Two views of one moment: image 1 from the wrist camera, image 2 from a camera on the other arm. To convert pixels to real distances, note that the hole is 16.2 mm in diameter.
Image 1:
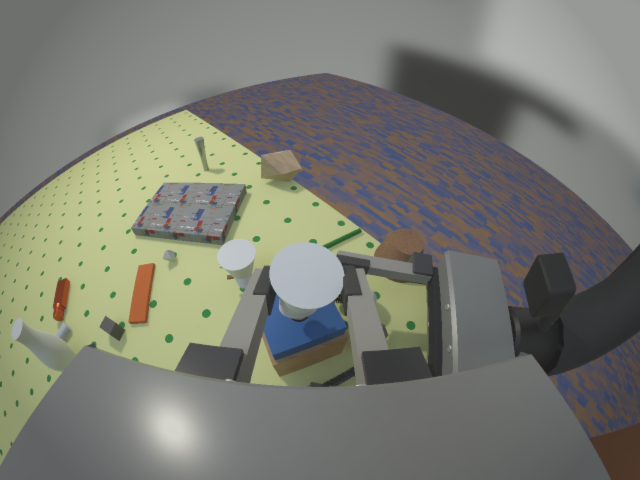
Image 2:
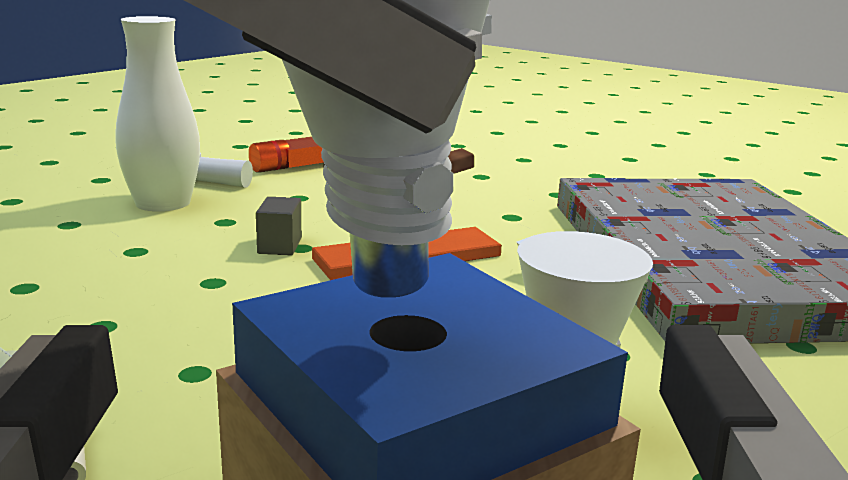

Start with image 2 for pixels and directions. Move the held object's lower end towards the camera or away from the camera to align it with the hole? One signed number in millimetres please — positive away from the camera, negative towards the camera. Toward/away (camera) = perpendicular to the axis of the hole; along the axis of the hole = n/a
0.6

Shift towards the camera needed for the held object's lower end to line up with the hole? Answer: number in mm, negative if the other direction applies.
-0.6

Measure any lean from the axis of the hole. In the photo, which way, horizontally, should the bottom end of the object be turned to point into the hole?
Left

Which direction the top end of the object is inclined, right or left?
It is inclined to the left.

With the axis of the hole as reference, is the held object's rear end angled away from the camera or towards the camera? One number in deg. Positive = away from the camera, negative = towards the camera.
-7

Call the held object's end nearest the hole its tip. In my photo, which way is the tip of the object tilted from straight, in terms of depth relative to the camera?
Away from the camera

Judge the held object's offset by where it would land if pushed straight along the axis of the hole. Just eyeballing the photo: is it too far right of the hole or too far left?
It's too far left.
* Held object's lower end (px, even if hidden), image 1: (298, 310)
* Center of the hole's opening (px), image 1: (299, 312)
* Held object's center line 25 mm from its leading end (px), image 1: (301, 297)
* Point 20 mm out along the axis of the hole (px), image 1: (298, 301)
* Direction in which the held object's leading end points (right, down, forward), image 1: [-0.16, 0.58, 0.80]
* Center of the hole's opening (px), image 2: (408, 332)
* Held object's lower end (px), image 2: (391, 278)
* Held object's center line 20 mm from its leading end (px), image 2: (386, 188)
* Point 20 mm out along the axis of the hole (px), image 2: (411, 243)
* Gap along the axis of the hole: 12.5 mm
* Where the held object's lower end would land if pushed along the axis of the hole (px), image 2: (389, 333)
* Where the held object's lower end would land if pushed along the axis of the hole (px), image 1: (298, 317)
